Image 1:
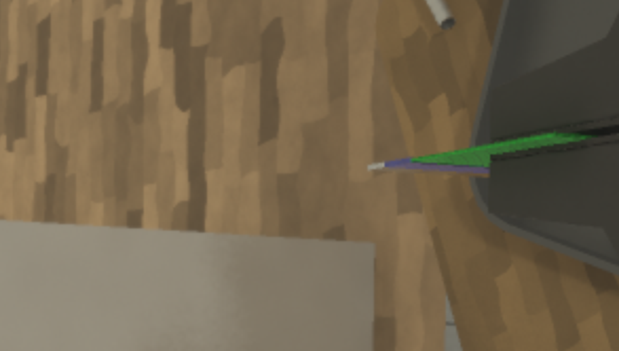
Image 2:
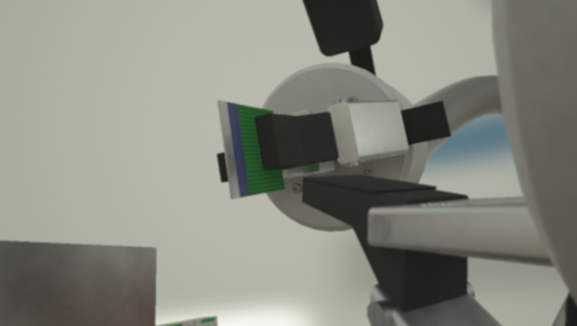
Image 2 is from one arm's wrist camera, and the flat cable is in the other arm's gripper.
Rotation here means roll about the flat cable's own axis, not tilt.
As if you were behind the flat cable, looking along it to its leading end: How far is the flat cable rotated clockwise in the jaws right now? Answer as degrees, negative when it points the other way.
-2
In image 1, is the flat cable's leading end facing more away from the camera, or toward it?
away
